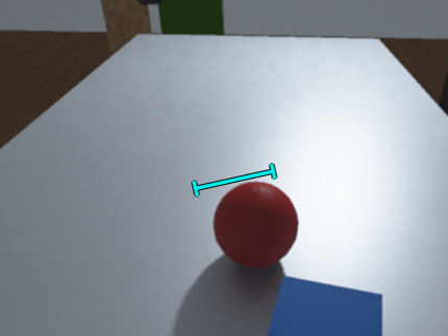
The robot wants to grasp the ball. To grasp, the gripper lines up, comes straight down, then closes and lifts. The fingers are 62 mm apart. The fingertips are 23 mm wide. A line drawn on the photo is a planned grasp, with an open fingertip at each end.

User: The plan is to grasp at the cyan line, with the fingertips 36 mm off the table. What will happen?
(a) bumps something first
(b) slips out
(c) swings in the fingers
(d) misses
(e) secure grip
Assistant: d
